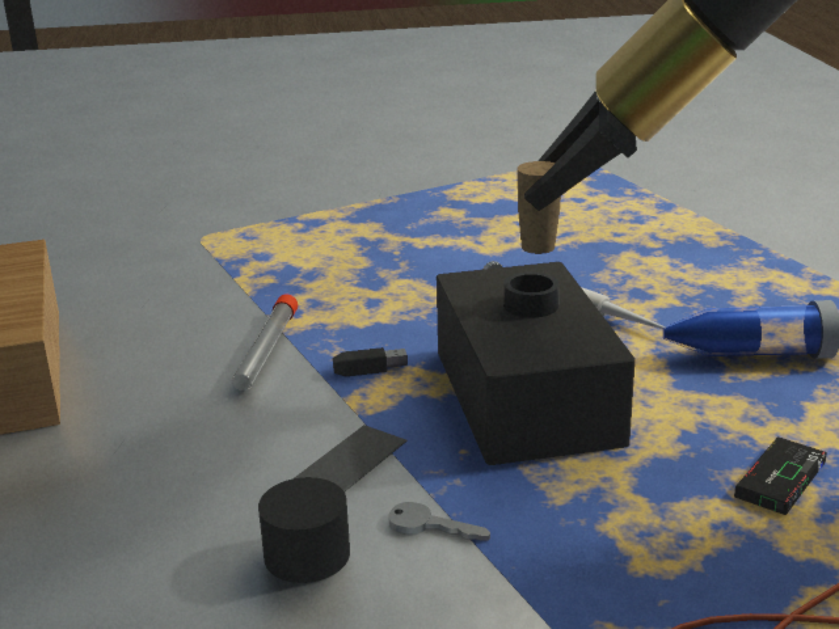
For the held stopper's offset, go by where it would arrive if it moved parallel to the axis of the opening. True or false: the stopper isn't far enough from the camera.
False
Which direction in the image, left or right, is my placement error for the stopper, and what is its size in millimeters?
Right, 3.0 mm
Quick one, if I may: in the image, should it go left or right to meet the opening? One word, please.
left
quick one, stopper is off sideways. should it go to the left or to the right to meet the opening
to the left
